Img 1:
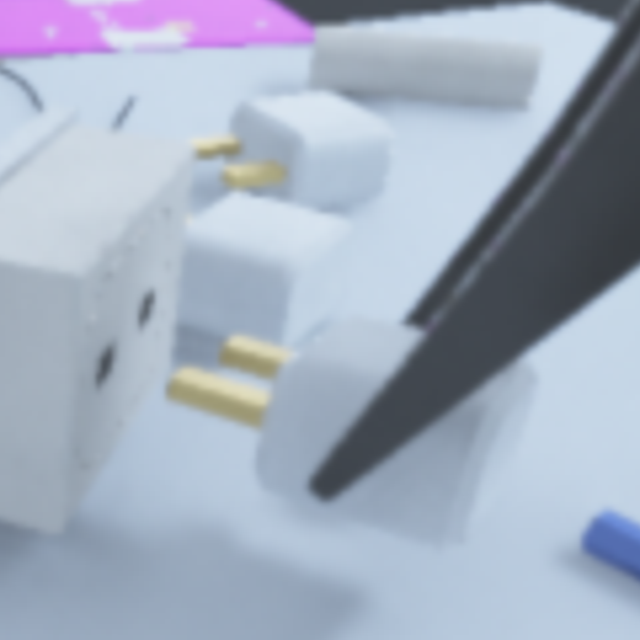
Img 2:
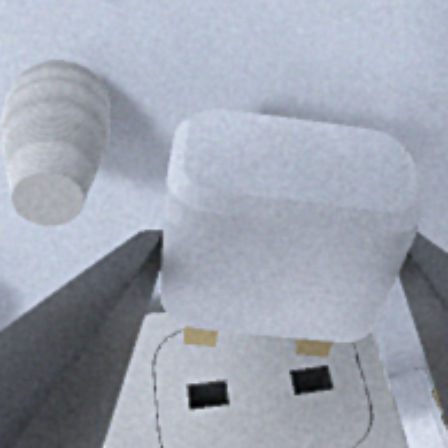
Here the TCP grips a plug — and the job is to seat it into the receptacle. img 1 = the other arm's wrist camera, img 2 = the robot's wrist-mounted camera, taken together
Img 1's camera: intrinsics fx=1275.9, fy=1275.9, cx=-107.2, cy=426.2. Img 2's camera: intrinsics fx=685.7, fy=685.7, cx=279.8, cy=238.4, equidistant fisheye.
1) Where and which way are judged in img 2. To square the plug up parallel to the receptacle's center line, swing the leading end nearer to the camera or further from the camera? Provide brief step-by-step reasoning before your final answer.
Leading end at (255, 344)
30 mm back along its center line: (281, 239)
If it were straight, that would be at (252, 242)
The difference has a component of 3.8 px further from the camera
At about 4.59 px/mm, that's 3.8 / 4.59 = 0.8 mm
Its rear end leans asin(0.8 / 30) = 2° that way, so its leading end points nearer to the camera
Final answer: Further

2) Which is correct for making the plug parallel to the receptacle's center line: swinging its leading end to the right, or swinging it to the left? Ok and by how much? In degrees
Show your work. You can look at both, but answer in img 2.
Leading end at (255, 344)
30 mm back along its center line: (281, 239)
If it were straight, that would be at (252, 242)
The difference has a component of 29.0 px to the right
At about 6.15 px/mm, that's 29.0 / 6.15 = 4.7 mm
Its rear end leans asin(4.7 / 30) = 9° that way, so its leading end points to the left
Final answer: 9° right

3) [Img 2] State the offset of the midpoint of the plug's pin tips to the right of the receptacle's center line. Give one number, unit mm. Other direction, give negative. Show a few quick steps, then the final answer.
Leading end at (255, 344), receptacle at (260, 387)
Gap along the axis ≈ 12.8 mm
Pushed straight in, it lands at (257, 376)
Its miss has a component of 2.7 px to the left
Scale that way ≈ 4.76 px/mm
Offset = 2.7 / 4.76 = 0.6 mm
Final answer: -0.6

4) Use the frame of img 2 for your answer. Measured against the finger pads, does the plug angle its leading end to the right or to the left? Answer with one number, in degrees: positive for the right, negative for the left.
-9

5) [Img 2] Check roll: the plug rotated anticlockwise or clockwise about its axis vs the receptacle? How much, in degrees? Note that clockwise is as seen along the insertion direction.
10° clockwise

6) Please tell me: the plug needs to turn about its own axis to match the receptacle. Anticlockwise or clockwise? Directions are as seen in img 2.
Anticlockwise

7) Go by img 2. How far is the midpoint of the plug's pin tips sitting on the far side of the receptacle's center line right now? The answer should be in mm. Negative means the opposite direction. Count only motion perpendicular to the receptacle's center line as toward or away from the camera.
2.6
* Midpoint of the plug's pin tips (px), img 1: (200, 365)
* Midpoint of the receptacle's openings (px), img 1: (126, 336)
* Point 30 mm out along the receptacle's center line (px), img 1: (309, 374)
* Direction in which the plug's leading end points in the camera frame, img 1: [-0.81, -0.31, 0.50]
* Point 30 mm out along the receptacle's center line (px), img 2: (257, 302)
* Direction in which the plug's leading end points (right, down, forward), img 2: [-0.16, 0.68, 0.71]
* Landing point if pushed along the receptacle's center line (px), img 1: (125, 349)
